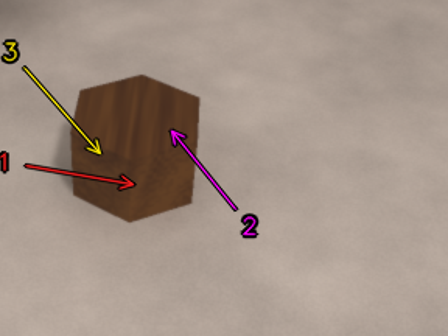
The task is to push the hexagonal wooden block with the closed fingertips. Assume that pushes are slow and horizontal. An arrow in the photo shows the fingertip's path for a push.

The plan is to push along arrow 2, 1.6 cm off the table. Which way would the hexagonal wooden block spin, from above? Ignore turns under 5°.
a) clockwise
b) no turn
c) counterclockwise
c

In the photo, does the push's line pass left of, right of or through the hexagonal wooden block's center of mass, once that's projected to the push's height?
Right of it

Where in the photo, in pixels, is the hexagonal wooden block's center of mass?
(135, 146)
